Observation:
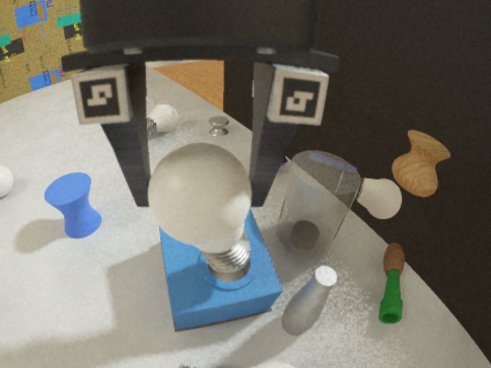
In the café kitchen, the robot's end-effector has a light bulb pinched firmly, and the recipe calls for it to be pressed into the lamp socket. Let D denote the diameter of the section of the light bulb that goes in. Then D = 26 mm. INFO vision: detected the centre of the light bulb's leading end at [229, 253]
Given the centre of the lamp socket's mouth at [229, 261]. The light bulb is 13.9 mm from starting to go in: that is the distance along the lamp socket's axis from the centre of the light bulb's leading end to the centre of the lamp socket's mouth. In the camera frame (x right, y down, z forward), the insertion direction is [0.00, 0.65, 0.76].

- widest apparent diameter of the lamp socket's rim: 44 px
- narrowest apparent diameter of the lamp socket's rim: 38 px
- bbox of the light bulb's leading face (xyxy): [209, 236, 249, 272]
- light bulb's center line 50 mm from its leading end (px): [202, 199]
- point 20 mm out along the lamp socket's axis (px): [232, 245]
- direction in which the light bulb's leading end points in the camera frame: [0.31, 0.61, 0.73]
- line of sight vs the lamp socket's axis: 28 deg
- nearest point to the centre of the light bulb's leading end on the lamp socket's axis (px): [231, 250]
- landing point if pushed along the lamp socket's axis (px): [227, 264]

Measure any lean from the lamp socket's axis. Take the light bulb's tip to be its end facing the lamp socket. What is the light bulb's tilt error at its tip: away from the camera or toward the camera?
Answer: The tip is off by 5° away from the camera.

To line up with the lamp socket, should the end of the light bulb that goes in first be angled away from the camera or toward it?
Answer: toward

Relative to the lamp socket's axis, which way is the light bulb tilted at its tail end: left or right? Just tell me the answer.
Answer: left

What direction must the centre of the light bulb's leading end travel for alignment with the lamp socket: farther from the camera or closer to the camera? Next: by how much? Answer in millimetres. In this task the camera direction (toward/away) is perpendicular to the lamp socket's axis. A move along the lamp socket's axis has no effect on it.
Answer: farther, 2.4 mm

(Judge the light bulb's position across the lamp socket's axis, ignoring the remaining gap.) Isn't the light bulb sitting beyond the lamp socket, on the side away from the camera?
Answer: No
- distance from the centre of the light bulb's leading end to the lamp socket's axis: 2.6 mm
